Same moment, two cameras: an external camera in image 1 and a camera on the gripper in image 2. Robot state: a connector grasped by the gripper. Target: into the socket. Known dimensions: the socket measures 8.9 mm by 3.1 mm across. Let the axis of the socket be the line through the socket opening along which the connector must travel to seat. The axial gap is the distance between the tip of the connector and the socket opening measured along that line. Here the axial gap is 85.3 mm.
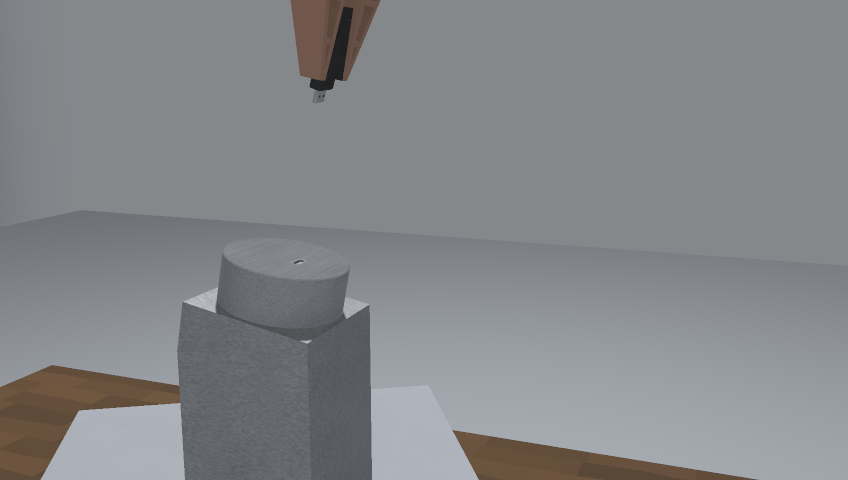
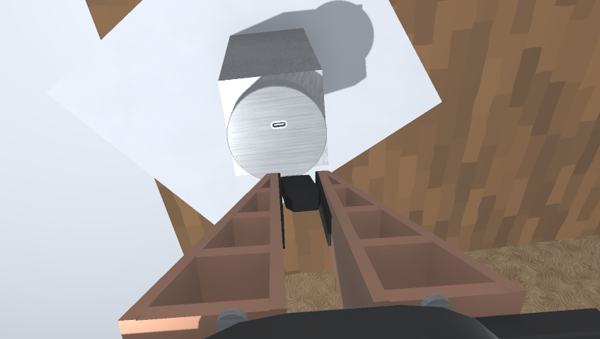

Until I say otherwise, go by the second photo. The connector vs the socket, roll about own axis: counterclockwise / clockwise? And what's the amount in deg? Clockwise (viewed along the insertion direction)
Clockwise, 4°
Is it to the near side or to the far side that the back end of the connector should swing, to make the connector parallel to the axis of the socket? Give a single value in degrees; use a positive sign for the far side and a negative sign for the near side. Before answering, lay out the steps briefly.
Tip at (292, 177)
30 mm back along its center line: (304, 201)
If it were straight, that would be at (298, 211)
The difference has a component of 9.0 px to the near side
At about 2.39 px/mm, that's 9.0 / 2.39 = 3.8 mm
Its back end leans asin(3.8 / 30) = 7° that way, so its tip points to the far side
=> 7
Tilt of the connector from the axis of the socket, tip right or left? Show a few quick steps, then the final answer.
Tip at (292, 177)
30 mm back along its center line: (304, 201)
If it were straight, that would be at (298, 211)
The difference has a component of 7.2 px right
At about 2.74 px/mm, that's 7.2 / 2.74 = 2.6 mm
Its back end leans asin(2.6 / 30) = 5° that way, so its tip points left
=> Left
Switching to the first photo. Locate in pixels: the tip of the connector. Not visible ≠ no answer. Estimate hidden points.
(318, 101)
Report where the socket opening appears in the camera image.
(298, 261)
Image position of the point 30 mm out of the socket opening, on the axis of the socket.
(306, 207)
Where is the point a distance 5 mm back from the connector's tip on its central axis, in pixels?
(320, 92)
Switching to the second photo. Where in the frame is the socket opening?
(279, 124)
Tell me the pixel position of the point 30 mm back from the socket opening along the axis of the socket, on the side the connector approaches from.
(280, 139)
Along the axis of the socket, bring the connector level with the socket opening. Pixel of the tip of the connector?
(284, 124)
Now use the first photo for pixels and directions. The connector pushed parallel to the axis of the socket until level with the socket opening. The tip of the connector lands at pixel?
(294, 263)
